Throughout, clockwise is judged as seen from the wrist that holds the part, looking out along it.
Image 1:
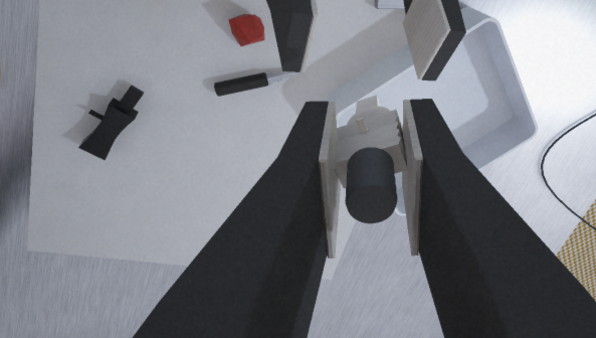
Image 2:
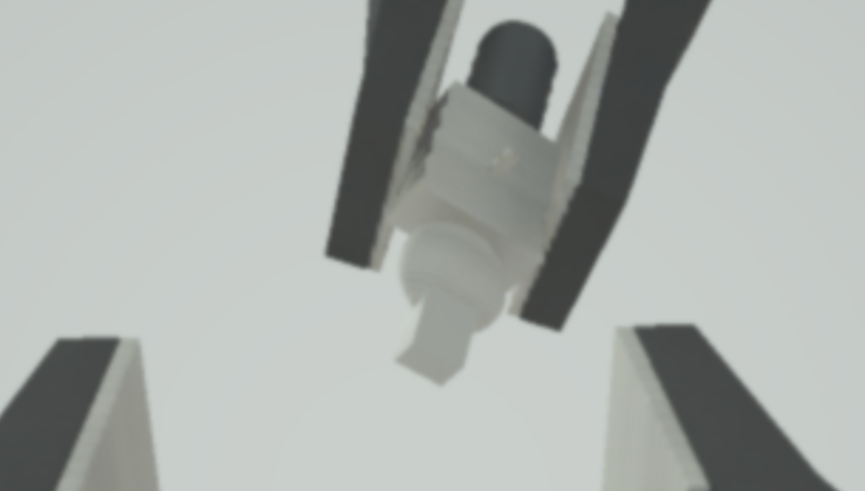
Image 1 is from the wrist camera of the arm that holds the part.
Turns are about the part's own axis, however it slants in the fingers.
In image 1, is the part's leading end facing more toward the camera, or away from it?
Away
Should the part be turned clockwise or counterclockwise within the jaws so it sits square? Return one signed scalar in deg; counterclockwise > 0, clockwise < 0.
-18
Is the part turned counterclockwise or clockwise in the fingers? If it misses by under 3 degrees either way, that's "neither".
Counterclockwise
